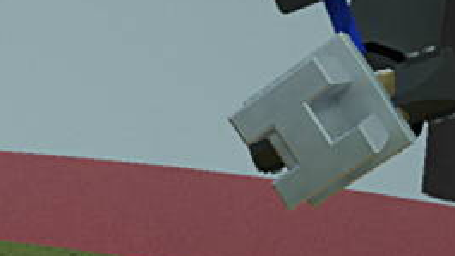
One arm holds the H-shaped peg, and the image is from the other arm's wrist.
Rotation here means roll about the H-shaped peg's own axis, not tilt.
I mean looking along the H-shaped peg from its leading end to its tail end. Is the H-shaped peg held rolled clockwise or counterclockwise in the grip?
counterclockwise
